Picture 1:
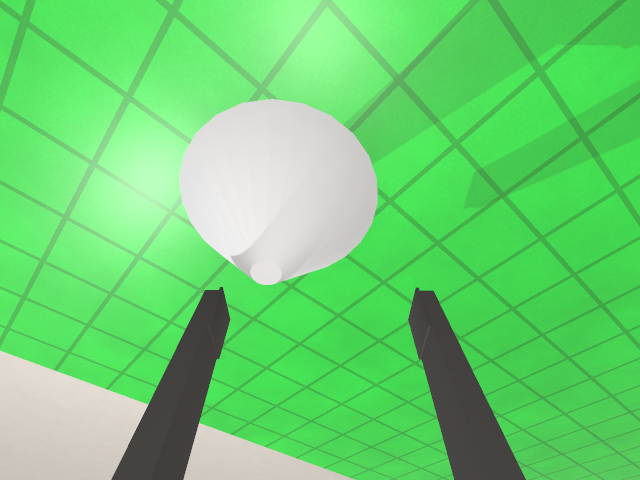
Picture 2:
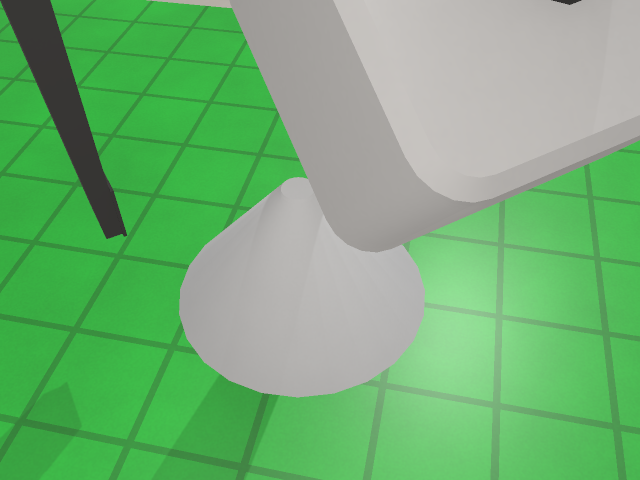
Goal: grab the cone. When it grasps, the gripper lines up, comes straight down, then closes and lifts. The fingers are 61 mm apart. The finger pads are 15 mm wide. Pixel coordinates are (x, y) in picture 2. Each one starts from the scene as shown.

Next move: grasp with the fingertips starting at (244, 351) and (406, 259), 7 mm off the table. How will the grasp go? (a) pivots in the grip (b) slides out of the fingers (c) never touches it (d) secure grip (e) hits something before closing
e

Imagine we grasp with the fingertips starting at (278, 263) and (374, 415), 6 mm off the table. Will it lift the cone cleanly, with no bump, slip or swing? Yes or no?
No
